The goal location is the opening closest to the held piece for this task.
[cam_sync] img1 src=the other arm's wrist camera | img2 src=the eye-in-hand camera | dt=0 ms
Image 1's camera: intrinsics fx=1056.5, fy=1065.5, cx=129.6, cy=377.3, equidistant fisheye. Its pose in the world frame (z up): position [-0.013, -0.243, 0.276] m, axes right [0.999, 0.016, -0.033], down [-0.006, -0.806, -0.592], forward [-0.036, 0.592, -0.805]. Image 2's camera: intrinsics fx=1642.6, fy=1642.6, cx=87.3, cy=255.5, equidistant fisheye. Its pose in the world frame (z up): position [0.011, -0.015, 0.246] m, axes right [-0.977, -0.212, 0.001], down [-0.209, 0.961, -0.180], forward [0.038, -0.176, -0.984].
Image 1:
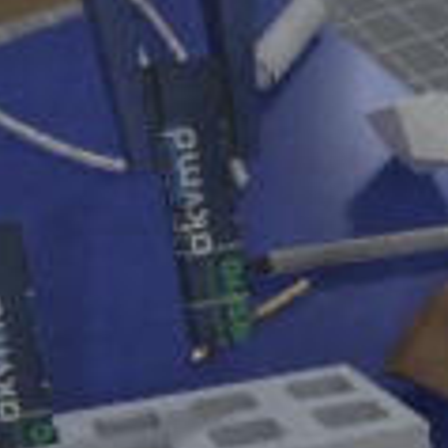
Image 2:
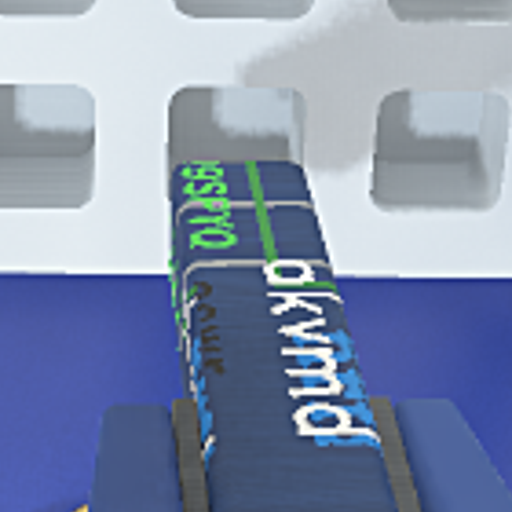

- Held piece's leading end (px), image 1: (219,336)
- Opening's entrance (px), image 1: (223,404)
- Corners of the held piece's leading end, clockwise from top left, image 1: (185,336), (241,325), (255,336), (196,348)
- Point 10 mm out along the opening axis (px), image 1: (219,370)
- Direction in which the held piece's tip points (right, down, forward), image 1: [0.16, 0.96, 0.25]
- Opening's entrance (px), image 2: (235,149)
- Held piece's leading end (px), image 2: (236,220)
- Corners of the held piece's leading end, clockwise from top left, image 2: (171,160), (305,160), (298,277), (168,278)
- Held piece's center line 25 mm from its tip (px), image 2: (256,325)
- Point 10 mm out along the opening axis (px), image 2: (241,183)
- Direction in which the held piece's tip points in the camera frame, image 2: [-0.01, -0.49, 0.87]
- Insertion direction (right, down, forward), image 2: [0.01, -0.49, 0.87]
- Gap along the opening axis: 19.5 mm
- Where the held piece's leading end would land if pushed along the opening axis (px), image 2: (225,153)
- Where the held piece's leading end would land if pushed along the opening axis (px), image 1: (227,403)
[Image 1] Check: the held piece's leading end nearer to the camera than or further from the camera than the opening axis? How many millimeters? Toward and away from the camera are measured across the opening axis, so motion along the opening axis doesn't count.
Further, 0.7 mm
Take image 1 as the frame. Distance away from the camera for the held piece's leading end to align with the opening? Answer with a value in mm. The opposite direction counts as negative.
-0.7
